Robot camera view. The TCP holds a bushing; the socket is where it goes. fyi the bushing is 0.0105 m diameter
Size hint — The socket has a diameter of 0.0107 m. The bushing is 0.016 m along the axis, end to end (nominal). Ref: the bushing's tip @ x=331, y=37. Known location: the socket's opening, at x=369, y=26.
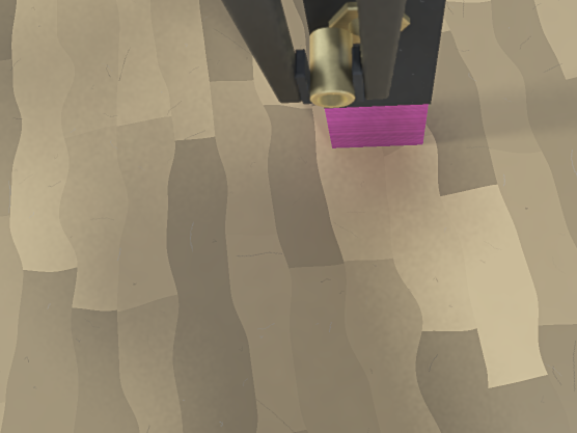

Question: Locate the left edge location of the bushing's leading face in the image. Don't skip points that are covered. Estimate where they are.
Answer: x=309, y=38
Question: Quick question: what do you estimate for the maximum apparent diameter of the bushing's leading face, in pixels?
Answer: 43 px
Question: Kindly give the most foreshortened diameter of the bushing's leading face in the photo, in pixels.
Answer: 19 px
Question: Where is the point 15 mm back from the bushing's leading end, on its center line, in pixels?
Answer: x=332, y=94
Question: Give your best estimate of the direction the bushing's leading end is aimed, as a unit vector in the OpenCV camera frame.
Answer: [-0.03, -0.91, 0.41]
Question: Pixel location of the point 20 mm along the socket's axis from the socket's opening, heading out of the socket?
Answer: x=372, y=101
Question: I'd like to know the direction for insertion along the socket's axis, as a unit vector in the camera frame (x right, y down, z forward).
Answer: [-0.02, -0.90, 0.44]
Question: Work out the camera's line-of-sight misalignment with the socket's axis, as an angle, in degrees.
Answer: 60 deg
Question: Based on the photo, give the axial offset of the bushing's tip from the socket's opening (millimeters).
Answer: 2.7 mm
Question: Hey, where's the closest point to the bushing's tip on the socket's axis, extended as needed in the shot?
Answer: x=369, y=36
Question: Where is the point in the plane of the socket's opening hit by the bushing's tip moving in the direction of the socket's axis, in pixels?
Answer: x=330, y=27
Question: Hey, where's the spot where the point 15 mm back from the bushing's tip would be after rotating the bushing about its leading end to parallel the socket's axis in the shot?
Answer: x=332, y=93
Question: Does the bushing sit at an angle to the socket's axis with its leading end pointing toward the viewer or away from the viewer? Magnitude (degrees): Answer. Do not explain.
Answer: toward, 2 deg
